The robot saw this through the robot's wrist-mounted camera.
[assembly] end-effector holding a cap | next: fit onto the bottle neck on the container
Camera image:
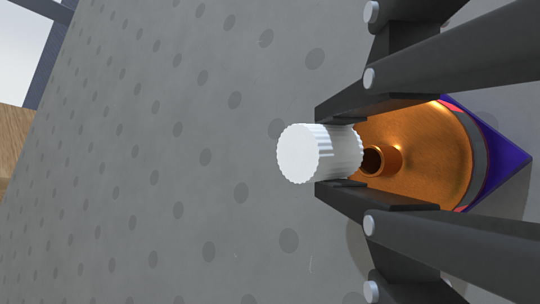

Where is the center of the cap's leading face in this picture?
(340, 151)
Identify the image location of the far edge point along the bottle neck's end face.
(355, 161)
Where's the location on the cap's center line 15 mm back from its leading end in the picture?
(315, 152)
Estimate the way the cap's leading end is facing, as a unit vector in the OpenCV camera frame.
[0.76, -0.03, 0.64]
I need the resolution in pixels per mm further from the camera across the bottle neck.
2.0
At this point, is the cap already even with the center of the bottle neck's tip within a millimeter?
No
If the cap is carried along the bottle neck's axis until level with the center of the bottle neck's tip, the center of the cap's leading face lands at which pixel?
(368, 151)
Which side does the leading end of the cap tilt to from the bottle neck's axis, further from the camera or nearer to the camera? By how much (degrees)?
0°
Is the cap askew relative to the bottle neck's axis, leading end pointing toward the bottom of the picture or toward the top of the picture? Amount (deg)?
2° up
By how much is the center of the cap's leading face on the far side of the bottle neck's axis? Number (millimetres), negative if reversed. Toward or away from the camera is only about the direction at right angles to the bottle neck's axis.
0.3
